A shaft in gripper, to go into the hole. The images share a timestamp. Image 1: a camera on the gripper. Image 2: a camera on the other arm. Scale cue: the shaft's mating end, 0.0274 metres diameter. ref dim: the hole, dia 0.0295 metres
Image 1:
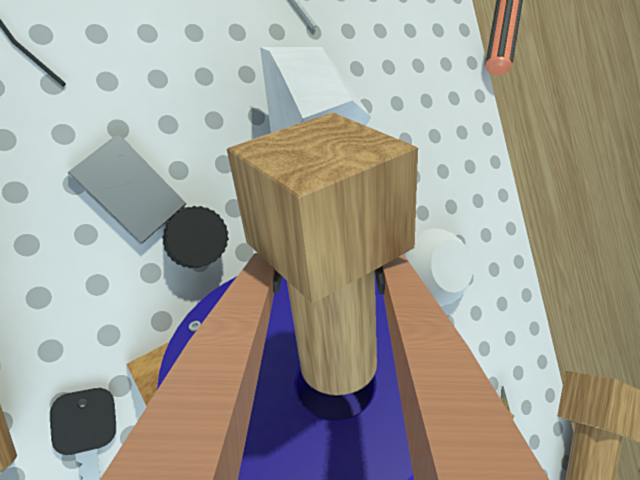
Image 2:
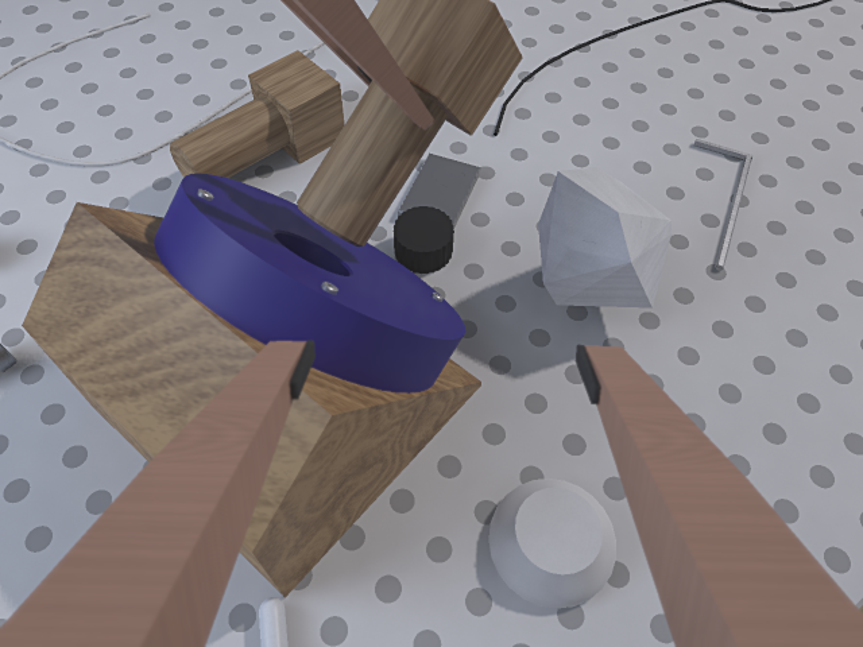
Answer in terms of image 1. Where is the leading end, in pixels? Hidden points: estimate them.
(338, 365)
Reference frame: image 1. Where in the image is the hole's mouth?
(335, 382)
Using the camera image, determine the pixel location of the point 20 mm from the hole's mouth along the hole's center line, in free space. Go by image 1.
(334, 349)
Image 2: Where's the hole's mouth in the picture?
(313, 252)
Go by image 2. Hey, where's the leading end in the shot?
(329, 227)
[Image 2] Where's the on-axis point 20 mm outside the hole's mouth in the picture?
(340, 203)
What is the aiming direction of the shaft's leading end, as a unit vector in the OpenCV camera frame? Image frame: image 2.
[-0.55, 0.82, 0.13]
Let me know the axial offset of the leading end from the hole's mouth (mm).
11.0
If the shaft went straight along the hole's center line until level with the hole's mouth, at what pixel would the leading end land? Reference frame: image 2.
(314, 254)
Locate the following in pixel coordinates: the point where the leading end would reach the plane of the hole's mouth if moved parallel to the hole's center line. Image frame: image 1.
(339, 382)
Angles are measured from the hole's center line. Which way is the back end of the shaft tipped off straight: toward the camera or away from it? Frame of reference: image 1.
The back end is tipped away from the camera.
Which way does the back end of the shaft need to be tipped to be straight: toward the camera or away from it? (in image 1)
The back end needs to be tipped toward the camera.
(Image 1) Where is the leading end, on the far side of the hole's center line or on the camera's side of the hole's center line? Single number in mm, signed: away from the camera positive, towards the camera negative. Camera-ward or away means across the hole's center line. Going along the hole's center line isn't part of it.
-0.1
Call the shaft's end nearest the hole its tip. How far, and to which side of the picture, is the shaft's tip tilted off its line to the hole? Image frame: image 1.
3° to the right
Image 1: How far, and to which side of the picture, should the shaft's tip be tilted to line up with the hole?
3° to the left
